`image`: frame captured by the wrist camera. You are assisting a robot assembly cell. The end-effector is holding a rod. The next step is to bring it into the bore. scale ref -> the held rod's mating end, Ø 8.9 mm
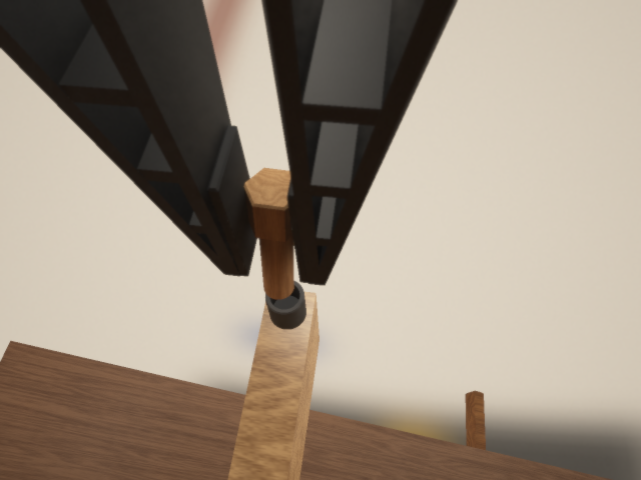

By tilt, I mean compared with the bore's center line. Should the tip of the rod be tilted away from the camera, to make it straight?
Yes
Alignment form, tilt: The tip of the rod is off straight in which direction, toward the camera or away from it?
The tip is off straight by 5° toward the camera.
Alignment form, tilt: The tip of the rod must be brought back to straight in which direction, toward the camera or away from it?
The tip must be brought back 5° away from the camera.
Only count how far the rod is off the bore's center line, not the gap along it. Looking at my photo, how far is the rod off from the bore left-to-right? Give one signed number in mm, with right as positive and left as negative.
-1.3 mm
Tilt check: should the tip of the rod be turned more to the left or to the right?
right
